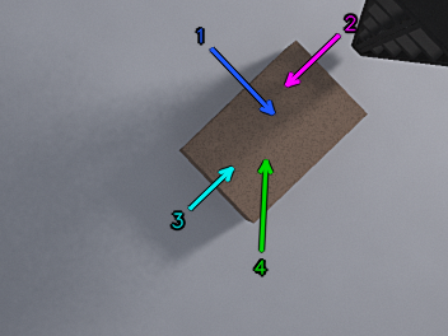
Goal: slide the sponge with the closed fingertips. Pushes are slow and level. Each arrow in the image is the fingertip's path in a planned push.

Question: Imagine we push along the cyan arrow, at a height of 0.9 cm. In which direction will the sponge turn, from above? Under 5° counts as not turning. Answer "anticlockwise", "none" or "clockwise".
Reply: none
